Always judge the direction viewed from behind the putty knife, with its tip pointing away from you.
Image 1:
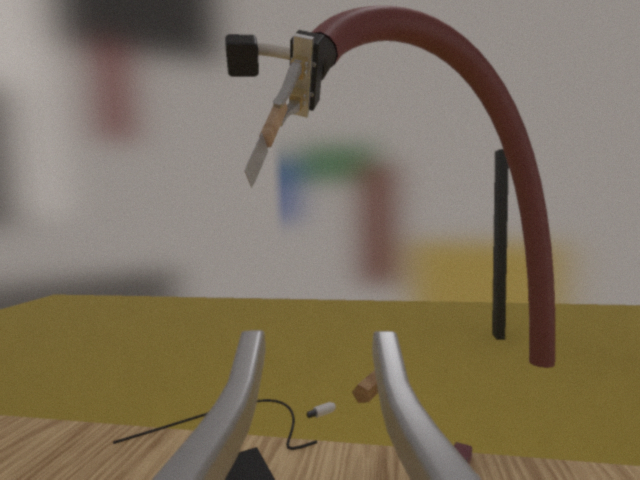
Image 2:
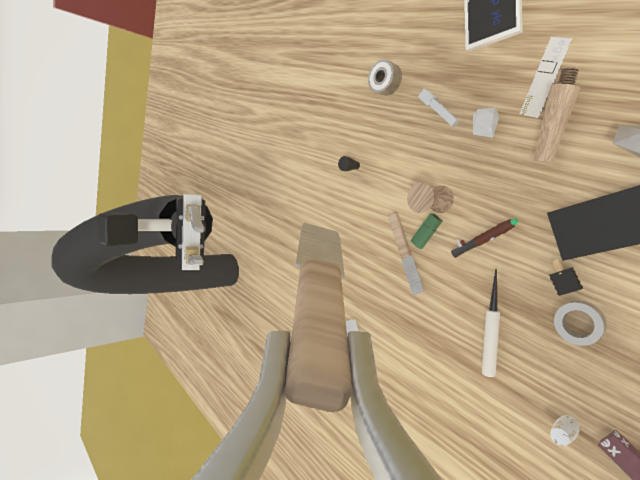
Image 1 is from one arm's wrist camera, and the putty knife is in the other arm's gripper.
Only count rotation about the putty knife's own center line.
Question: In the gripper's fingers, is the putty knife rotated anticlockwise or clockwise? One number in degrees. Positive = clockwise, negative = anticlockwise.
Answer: 16
